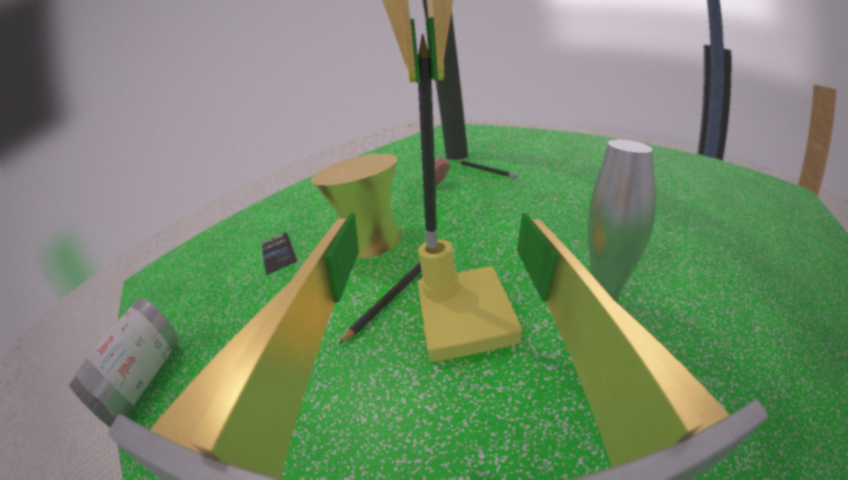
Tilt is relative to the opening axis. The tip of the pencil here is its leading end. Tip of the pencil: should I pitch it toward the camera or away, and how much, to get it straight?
Toward, 2°
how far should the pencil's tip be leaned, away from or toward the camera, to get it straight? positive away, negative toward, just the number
-2°
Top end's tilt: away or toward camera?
toward
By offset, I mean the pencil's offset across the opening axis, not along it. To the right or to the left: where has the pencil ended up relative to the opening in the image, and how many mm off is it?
To the left, 2 mm
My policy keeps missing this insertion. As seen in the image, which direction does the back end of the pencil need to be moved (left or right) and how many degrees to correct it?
Left, 6 degrees
